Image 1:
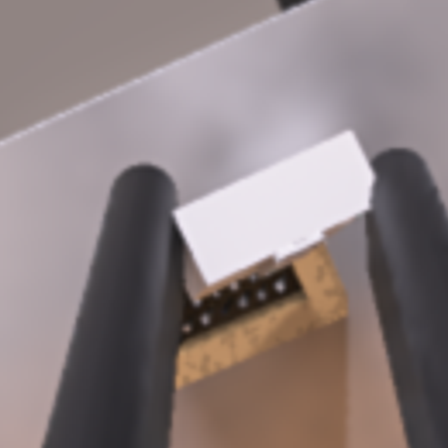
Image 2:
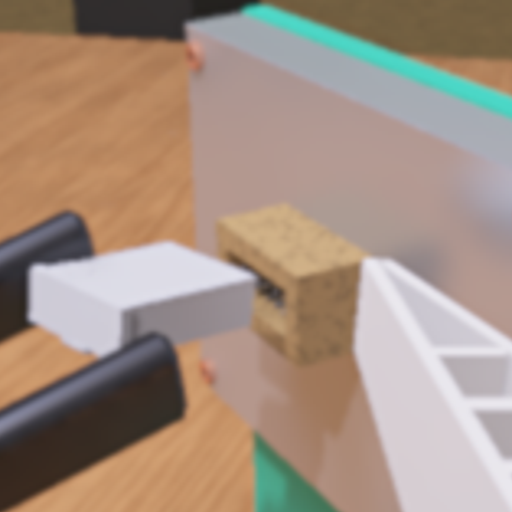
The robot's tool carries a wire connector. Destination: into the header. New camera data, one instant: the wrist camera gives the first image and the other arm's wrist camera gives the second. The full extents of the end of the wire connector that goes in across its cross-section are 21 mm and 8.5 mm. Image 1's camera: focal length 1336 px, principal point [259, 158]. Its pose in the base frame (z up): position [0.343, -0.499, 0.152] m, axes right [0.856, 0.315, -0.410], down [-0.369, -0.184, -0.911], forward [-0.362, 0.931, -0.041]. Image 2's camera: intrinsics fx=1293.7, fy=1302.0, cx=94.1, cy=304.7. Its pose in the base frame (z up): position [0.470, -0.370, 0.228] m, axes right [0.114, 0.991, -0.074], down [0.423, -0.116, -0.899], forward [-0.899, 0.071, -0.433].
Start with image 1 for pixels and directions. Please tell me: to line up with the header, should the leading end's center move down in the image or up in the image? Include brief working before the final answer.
Leading end at [249, 239], header at [228, 301]
Gap along the axis ≈ 12.9 mm
Pushed straight in, it lands at [256, 227]
Its miss has a component of 74.1 px up in the image
Scale that way ≈ 6.89 px/mm
Offset = 74.1 / 6.89 = 10.8 mm
So: down
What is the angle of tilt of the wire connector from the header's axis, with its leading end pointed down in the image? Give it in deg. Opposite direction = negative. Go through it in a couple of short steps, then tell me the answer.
Leading end at [249, 239]
20 mm back along its center line: [269, 218]
If it were straight, that would be at [236, 262]
The difference has a component of 43.4 px up in the image
At about 8.33 px/mm, that's 43.4 / 8.33 = 5.2 mm
Its back end leans asin(5.2 / 20) = 15° that way, so its leading end points down in the image
So: 15
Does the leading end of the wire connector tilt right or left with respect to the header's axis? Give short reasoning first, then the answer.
Leading end at [249, 239]
20 mm back along its center line: [269, 218]
If it were straight, that would be at [236, 262]
The difference has a component of 32.1 px right
At about 8.37 px/mm, that's 32.1 / 8.37 = 3.8 mm
Its back end leans asin(3.8 / 20) = 11° that way, so its leading end points left
So: left
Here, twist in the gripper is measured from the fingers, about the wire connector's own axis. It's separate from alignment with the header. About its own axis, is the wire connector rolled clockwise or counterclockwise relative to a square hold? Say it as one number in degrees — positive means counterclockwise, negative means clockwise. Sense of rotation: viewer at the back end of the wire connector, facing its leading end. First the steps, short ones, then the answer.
Across its leading end, its midline runs from [235, 211] to [263, 268]
Square in the fingers, that would run from [247, 208] to [251, 271]
So it's rolled about 22° counterclockwise
So: 22
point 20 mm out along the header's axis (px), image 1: [213, 329]
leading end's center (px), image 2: [210, 282]
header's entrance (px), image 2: [255, 291]
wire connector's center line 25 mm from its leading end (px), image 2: [95, 309]
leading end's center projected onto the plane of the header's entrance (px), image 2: [276, 266]
